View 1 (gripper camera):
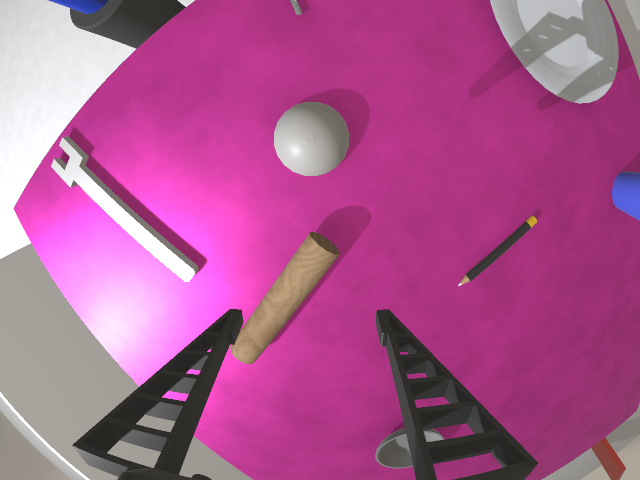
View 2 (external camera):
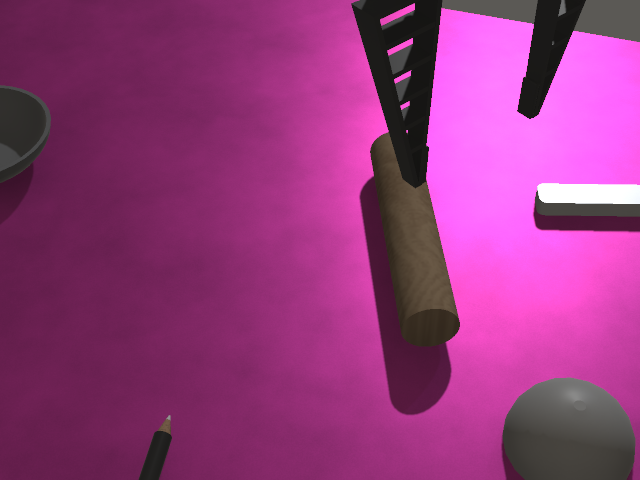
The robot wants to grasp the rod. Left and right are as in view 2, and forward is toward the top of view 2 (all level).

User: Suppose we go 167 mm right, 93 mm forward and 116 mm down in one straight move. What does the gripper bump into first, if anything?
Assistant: Nothing
